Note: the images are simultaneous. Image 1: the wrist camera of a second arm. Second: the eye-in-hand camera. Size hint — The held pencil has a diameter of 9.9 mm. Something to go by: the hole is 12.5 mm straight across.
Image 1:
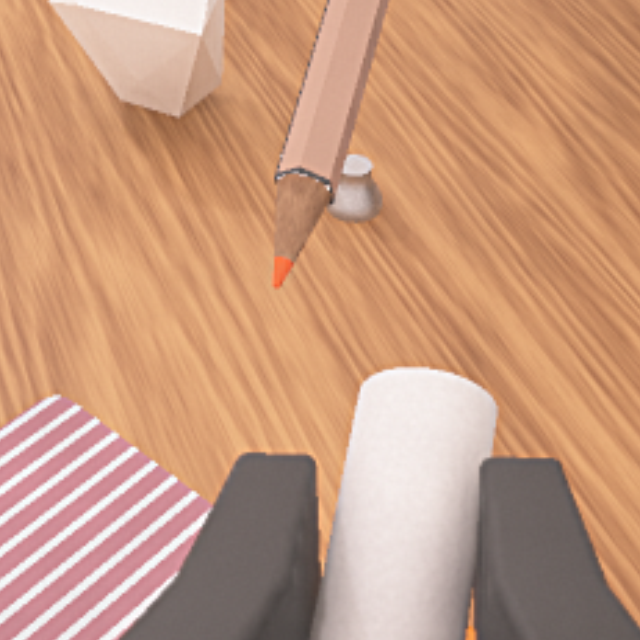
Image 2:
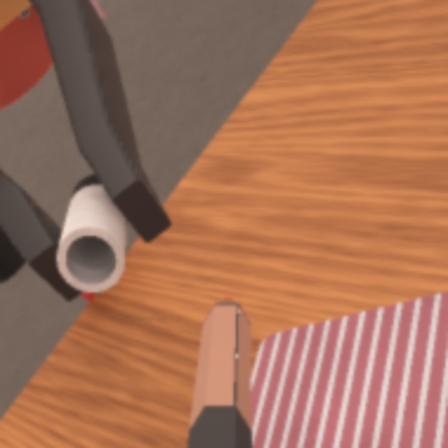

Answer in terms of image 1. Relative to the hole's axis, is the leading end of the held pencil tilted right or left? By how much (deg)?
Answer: Left, 2°

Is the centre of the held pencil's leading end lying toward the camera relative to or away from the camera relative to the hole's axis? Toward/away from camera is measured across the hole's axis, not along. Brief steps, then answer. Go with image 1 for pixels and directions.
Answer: Image 1: leading end at [276, 286], hole at [428, 404]
Image 2: leading end at [228, 297], hole at [90, 260]
Let g be the gap along the axis, d the offset away from image 1's camera, and s the offset to the right in image 1
s ≈ -22.8 mm
In image 1 it looks 13.5 mm out along the axis: 0.88 g - 0.47 d - 0.05 s = 13.5
In image 2 it looks 31.3 mm across the axis (right is positive): 0.84 d - 0.55 s = 31.3
Solving: g = 26.0 mm, d = 22.3 mm
Final answer: Away

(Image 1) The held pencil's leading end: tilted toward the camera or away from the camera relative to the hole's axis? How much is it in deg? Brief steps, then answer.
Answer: Leading end at [276, 286]
50 mm back along its center line: [352, 22]
If it were straight, that would be at [338, 43]
The difference has a component of 25.0 px toward the camera
At about 4.72 px/mm, that's 25.0 / 4.72 = 5.3 mm
Its rear end leans asin(5.3 / 50) = 6° that way, so its leading end points away from the camera
Final answer: Away, 6°
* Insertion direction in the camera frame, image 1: [-0.17, 0.90, -0.41]
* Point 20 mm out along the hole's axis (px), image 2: [86, 289]
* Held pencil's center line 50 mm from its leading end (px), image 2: [222, 388]
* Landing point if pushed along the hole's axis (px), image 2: [220, 258]
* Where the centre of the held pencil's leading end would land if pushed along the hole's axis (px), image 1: [236, 441]
